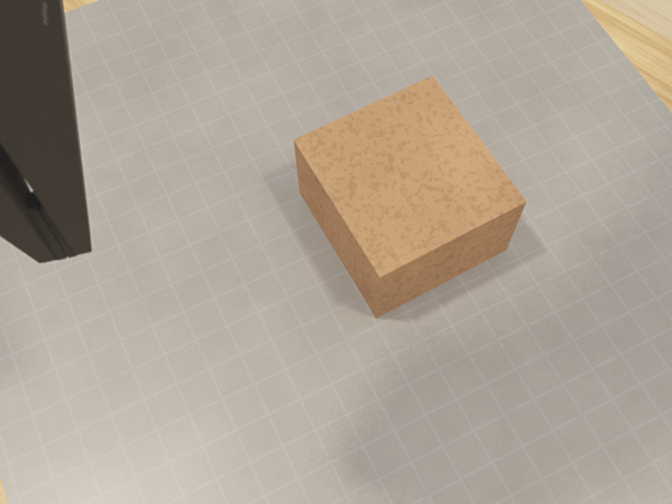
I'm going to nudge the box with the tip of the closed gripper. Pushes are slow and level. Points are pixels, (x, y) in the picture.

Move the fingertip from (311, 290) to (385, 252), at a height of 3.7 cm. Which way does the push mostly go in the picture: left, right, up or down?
right

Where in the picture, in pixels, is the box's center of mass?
(404, 196)

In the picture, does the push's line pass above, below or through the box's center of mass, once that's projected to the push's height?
Below it

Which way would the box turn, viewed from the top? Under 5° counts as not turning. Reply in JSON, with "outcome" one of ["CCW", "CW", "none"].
{"outcome": "CCW"}
